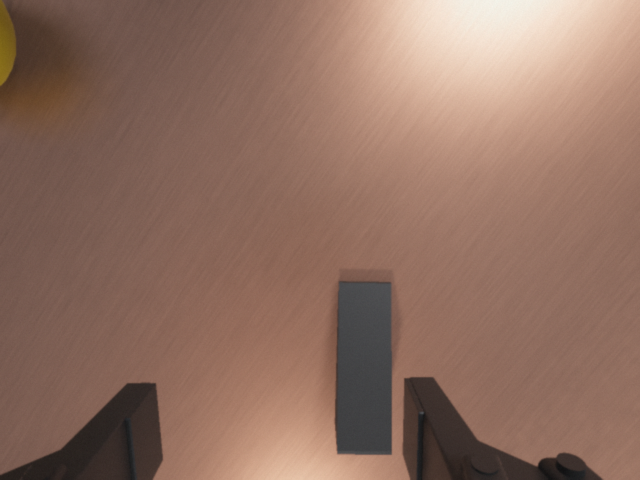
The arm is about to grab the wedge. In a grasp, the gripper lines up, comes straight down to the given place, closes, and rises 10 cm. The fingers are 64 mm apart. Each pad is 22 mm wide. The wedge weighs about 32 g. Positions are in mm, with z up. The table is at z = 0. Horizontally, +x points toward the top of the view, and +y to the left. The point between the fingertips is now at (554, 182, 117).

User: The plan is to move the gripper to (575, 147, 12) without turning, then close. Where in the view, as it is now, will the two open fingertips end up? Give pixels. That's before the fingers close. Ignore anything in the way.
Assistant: (303, 255) and (430, 253)

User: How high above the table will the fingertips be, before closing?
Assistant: 12 mm

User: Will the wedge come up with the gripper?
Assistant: No.

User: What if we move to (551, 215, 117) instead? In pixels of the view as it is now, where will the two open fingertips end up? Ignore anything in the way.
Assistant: (32, 431) and (275, 426)

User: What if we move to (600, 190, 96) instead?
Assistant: (148, 233) and (366, 229)
